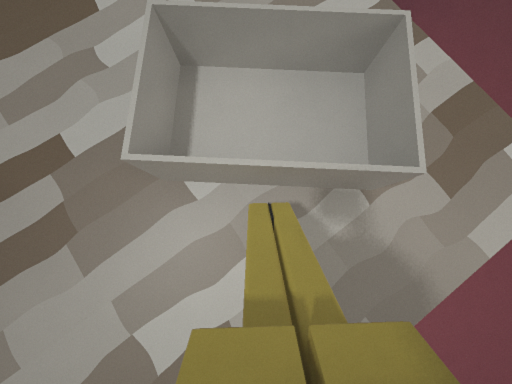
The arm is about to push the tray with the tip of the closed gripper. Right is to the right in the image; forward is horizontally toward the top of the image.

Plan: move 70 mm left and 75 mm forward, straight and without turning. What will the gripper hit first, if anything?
The tray

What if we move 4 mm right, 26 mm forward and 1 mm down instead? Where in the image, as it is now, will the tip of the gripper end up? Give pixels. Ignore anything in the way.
(274, 179)

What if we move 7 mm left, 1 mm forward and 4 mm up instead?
(258, 212)
